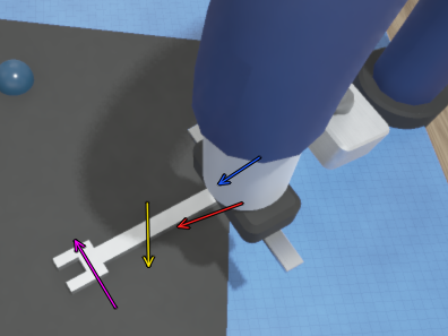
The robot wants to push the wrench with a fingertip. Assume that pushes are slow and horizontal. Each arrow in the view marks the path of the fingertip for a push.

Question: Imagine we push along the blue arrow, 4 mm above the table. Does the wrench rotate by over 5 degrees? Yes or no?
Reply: No
